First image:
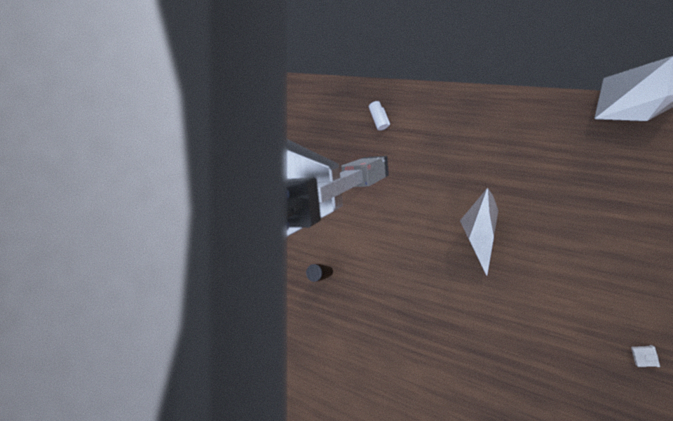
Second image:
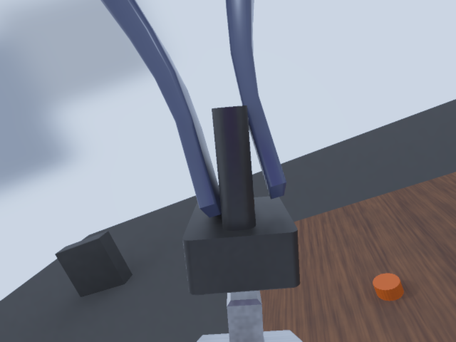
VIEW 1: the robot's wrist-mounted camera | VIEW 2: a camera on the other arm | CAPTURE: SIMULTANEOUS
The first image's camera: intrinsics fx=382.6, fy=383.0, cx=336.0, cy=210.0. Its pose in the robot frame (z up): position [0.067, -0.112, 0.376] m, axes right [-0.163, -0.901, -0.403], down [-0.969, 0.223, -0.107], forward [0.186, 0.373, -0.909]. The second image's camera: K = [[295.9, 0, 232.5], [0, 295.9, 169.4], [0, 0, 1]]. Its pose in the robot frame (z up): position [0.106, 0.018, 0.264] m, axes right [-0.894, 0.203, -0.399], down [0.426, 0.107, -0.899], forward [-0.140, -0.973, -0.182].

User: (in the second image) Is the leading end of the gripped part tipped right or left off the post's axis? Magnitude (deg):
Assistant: right, 1 deg
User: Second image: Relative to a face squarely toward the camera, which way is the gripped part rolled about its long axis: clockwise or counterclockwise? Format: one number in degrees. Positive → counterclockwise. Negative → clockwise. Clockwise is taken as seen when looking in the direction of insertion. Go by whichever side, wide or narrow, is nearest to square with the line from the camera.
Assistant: 0
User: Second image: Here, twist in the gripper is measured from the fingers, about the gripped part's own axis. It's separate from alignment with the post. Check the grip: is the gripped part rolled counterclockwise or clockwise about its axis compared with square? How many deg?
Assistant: counterclockwise, 1 deg
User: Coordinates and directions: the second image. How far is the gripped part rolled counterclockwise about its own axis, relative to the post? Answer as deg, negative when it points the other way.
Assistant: 0
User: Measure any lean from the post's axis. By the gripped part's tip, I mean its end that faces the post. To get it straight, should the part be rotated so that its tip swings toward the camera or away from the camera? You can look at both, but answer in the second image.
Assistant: Away from the camera
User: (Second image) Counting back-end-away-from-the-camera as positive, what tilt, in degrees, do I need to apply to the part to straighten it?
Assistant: -2 degrees
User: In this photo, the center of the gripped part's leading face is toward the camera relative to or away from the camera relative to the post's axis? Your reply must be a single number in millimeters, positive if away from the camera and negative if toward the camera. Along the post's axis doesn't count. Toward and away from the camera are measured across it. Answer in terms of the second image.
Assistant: -2.7
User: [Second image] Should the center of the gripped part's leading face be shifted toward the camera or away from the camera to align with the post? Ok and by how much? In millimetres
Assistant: away, 2.7 mm
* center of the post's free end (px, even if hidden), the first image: (310, 195)
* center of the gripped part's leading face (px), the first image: (296, 200)
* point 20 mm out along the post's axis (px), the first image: (286, 206)
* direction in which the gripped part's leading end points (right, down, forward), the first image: [0.37, -0.22, 0.90]
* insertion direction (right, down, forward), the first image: [0.40, -0.24, 0.89]
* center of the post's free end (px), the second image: (243, 287)
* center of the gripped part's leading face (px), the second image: (242, 260)
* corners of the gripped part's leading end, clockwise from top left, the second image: (201, 241), (280, 235), (302, 288), (187, 297)
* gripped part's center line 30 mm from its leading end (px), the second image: (229, 108)
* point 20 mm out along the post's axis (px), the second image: (237, 197)
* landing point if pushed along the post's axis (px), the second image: (244, 294)
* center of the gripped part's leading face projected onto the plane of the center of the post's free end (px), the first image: (304, 196)
